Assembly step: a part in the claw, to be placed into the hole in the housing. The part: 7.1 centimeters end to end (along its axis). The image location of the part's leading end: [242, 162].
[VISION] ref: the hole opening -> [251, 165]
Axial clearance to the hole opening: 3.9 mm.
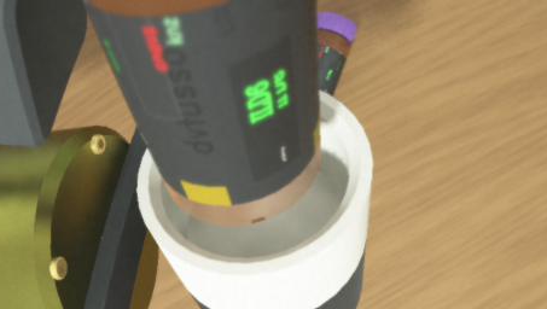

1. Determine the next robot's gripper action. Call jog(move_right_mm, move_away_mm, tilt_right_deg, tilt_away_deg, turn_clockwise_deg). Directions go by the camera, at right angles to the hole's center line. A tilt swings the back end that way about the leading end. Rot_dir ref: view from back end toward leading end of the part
jog(1.5, 1.7, 0, 0, 0)
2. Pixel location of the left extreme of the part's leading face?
[177, 180]
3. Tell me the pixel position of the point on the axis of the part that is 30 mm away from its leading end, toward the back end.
[213, 41]
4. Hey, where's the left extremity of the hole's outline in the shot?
[158, 191]
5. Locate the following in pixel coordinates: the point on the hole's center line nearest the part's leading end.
[249, 153]
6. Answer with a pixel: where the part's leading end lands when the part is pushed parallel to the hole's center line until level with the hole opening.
[245, 173]
